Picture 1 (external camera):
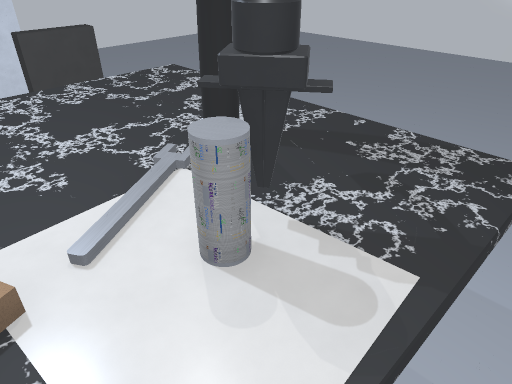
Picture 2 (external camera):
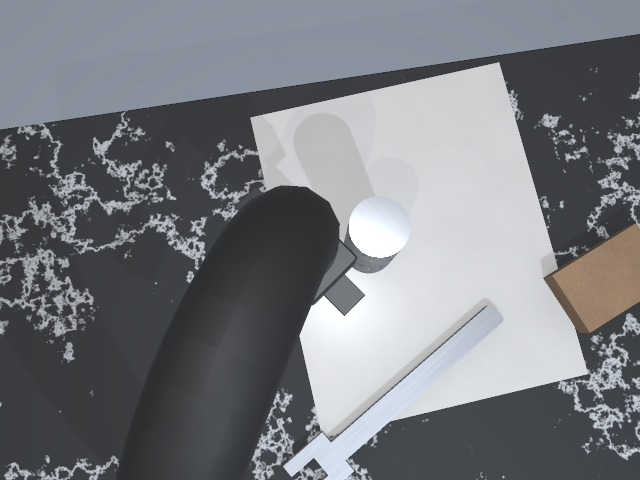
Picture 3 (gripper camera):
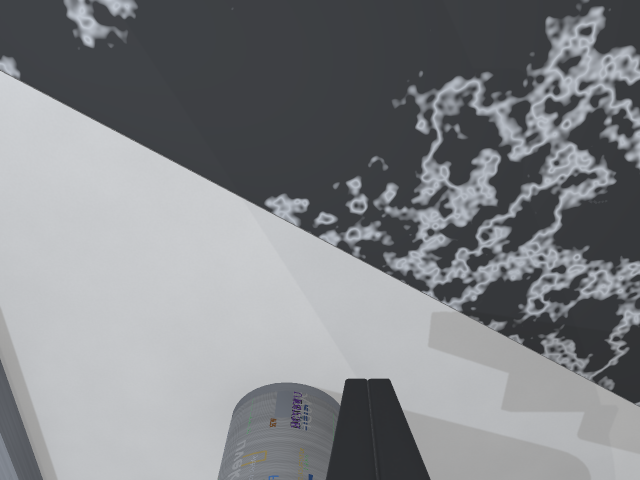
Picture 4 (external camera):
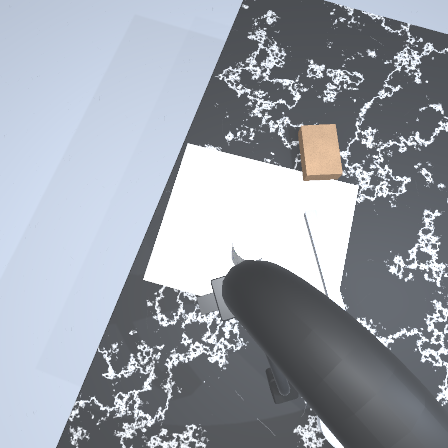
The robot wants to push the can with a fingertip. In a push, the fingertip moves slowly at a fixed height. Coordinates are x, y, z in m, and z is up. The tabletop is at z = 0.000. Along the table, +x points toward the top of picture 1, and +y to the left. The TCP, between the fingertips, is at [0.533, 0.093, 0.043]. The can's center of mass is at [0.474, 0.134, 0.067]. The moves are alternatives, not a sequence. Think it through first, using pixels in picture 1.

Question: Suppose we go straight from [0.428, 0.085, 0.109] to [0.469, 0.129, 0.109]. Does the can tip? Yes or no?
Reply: Center of mass: [222, 194]
Path: [278, 179] to [225, 156]
The push is 0.109 m up, and the edge of the base is 0.026 m past the center of mass.
Tipping takes table friction over about 0.2, and most tables have more.
Answer: Yes

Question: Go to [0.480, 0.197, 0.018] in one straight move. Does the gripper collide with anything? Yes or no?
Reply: Path of the gripper's tip: [264, 184] to [163, 232]
Height above the table: 0.043 m to 0.018 m
After 0.048 m, a finger hits the can at [225, 116].
Answer: Yes
